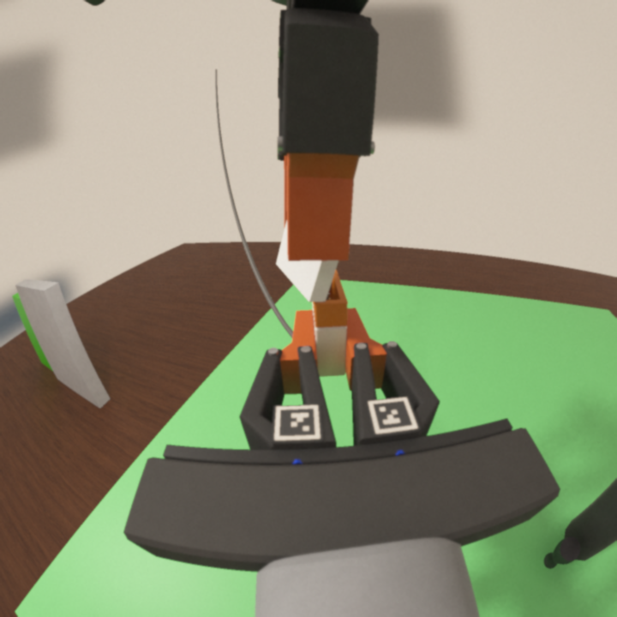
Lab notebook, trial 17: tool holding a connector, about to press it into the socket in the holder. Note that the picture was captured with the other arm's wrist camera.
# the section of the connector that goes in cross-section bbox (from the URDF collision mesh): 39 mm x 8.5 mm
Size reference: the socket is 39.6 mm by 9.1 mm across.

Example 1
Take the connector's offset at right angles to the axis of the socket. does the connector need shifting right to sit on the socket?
yes

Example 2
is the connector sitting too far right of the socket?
no

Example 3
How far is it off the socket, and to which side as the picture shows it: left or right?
15 mm to the left

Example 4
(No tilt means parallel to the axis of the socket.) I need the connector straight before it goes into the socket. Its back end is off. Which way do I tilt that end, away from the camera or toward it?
Away from the camera.

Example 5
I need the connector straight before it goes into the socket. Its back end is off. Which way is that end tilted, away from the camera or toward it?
Toward the camera.

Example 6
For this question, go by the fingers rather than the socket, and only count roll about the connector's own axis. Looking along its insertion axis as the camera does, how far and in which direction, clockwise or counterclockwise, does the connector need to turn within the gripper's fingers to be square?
It needs to turn 22.7° clockwise in the fingers.

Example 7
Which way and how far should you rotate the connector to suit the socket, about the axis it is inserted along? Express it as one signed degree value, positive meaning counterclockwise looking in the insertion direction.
-26.4°

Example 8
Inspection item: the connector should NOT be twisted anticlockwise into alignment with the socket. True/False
True

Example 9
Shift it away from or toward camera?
Away

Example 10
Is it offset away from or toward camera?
Toward

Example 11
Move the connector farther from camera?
Yes

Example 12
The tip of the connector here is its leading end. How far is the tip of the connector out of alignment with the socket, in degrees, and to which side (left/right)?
17.1 degrees, left

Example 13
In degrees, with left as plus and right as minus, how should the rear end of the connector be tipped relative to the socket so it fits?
+17.1°
